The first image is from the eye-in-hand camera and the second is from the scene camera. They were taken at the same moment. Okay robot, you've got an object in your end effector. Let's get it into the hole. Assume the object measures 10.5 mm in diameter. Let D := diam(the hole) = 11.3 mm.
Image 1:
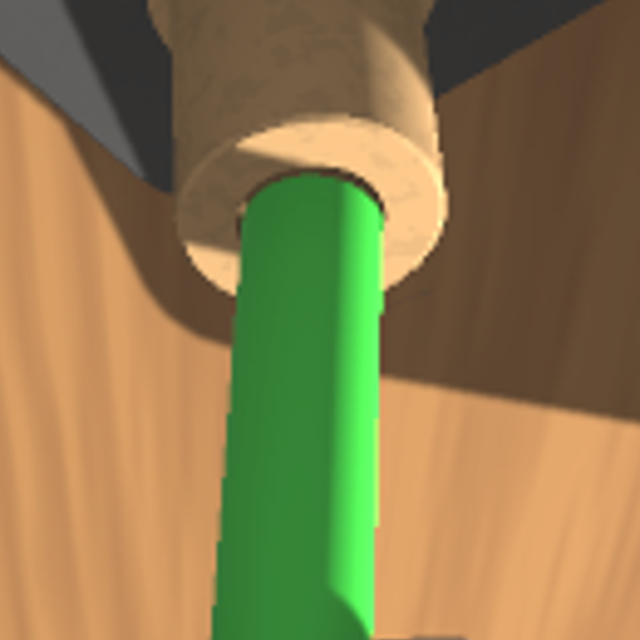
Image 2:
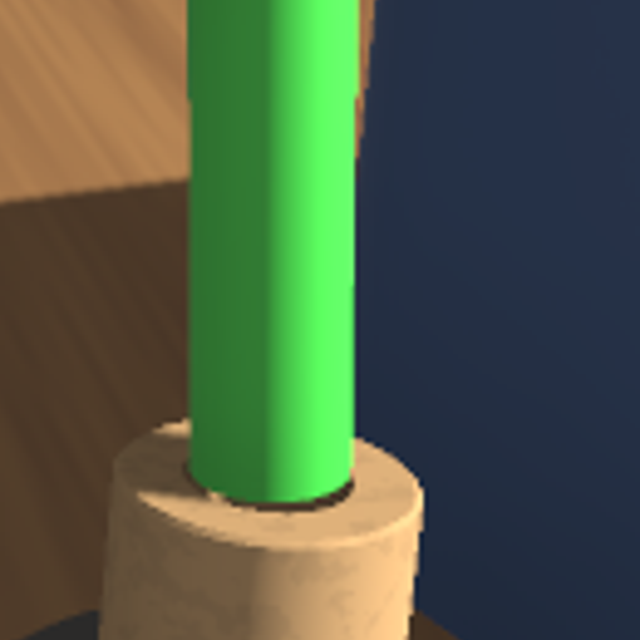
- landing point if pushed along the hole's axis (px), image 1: (311, 220)
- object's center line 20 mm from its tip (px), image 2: (271, 182)
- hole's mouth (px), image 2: (268, 476)
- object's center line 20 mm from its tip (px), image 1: (301, 435)
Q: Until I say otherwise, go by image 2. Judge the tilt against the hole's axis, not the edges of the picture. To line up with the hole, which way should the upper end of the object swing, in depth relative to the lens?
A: Away from the lens
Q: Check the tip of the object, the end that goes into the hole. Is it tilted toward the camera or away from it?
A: Away from it
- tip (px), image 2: (269, 467)
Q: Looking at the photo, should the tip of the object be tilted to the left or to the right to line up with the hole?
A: To the left.
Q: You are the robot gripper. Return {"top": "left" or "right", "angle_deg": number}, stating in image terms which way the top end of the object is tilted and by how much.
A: {"top": "left", "angle_deg": 5}
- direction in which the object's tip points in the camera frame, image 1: [0.08, -0.83, 0.56]
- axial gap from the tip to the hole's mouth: 0.6 mm
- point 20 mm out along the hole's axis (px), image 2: (297, 190)
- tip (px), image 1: (311, 226)
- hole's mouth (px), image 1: (310, 220)
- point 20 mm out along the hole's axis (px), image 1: (326, 428)
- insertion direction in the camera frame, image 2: [-0.05, 0.94, 0.33]
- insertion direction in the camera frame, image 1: [-0.02, -0.83, 0.56]
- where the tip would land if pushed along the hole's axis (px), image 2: (268, 476)
